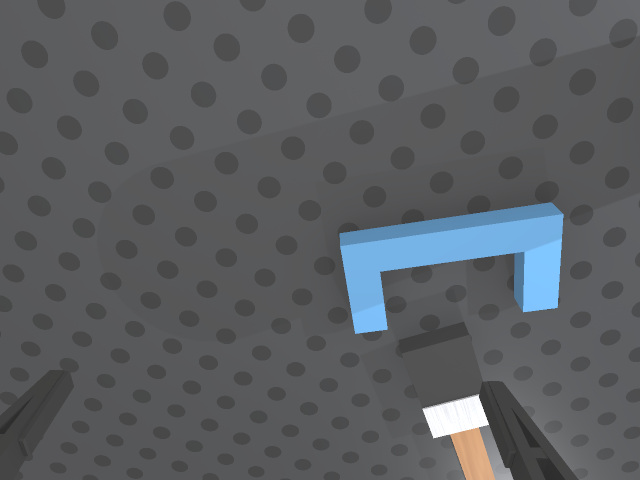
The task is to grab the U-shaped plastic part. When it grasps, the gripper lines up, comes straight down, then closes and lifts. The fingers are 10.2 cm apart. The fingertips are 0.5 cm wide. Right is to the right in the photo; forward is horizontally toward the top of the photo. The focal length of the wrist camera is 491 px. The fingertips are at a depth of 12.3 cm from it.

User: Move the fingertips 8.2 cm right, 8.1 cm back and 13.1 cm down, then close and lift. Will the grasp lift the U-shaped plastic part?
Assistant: No.

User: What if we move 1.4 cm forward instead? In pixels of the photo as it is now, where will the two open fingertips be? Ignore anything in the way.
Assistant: (59, 334) and (488, 345)

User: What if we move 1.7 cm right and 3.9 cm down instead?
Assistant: (181, 292) and (500, 300)
